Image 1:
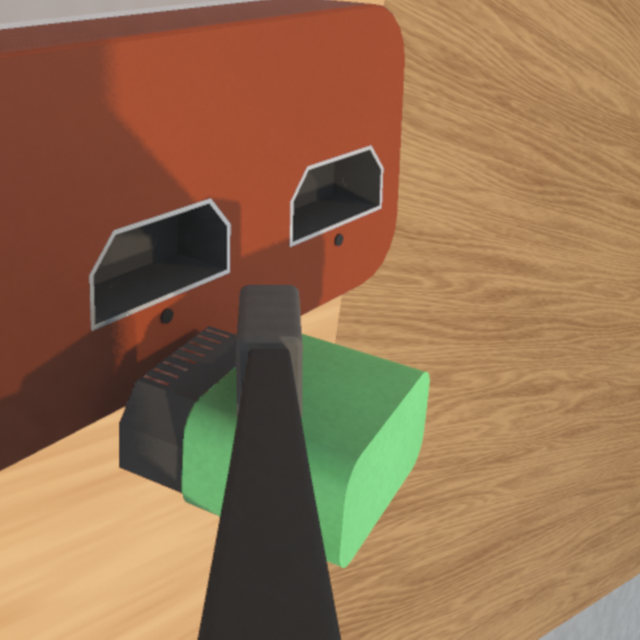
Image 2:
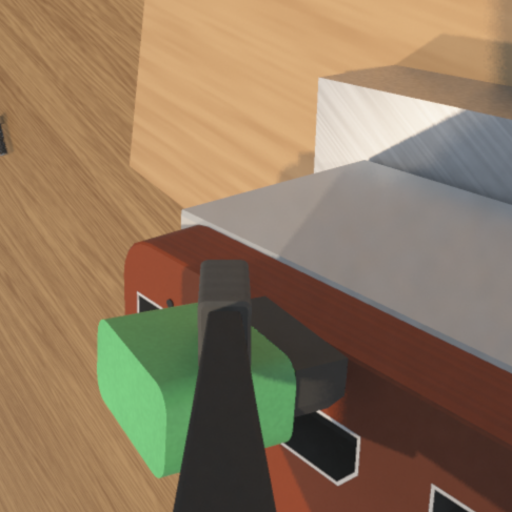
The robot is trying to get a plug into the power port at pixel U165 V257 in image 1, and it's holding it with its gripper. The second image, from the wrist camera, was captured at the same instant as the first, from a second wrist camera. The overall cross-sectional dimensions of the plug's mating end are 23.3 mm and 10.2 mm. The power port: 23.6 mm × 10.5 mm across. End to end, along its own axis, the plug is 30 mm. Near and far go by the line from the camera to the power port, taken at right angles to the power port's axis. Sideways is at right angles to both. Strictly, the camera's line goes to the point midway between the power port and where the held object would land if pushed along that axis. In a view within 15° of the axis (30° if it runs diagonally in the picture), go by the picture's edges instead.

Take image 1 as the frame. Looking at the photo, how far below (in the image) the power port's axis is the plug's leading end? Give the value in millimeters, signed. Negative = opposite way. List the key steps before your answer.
Leading end at (172, 386), power port at (165, 257)
Gap along the axis ≈ 2.7 mm
Pushed straight in, it lands at (157, 379)
Its miss has a component of 116.1 px toward the bottom of the picture
Scale that way ≈ 7.93 px/mm
Offset = 116.1 / 7.93 = 14.6 mm
Answer: 14.6
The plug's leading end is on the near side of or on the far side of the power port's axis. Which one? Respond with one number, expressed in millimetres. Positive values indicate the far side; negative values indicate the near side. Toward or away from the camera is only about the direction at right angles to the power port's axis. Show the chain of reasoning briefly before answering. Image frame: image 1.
Image 1: leading end at (172, 386), power port at (165, 257)
Image 2: leading end at (302, 353), power port at (302, 429)
Let g be the gap along the axis, d the offset away from image 1's camera, and s the offset downward in image 1
s ≈ 14.7 mm
In image 1 it looks 6.4 mm out along the axis: 0.74 g + 0.67 d - 0.05 s = 6.4
In image 2 it looks -10.1 mm across the axis (down is positive): -0.99 d - 0.17 s = -10.1
Solving: g = 2.7 mm, d = 7.7 mm
Answer: 7.7
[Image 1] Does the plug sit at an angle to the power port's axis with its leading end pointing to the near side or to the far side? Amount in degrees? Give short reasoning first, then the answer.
Leading end at (172, 386)
20 mm back along its center line: (312, 435)
If it were straight, that would be at (294, 441)
The difference has a component of 17.5 px to the far side
At about 4.41 px/mm, that's 17.5 / 4.41 = 4.0 mm
Its rear end leans asin(4.0 / 20) = 12° that way, so its leading end points to the near side
Answer: Near side, 12°
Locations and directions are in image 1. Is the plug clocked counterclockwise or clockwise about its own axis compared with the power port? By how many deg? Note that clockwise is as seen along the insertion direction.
Counterclockwise, 1°
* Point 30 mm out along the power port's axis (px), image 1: (359, 323)
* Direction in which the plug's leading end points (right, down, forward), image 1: [-0.88, -0.19, 0.44]
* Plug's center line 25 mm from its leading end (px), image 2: (159, 385)
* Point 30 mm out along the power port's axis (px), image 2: (157, 510)
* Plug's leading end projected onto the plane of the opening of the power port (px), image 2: (314, 347)
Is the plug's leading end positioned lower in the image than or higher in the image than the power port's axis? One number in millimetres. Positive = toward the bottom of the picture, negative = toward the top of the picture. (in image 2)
-10.7
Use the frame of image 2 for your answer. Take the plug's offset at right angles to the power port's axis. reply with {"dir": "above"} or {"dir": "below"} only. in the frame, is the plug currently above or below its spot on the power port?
{"dir": "above"}
